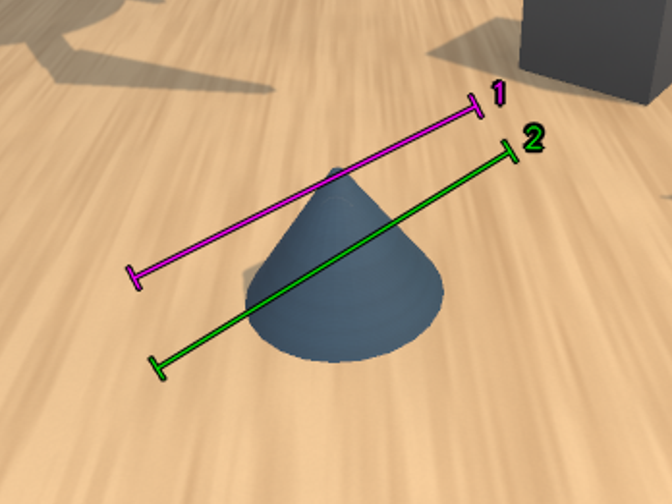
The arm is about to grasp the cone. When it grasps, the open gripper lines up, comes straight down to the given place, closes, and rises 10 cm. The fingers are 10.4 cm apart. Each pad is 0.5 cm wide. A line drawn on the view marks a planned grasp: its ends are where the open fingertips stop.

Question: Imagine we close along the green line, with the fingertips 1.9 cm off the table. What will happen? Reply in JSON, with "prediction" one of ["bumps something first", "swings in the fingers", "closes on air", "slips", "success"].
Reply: {"prediction": "slips"}
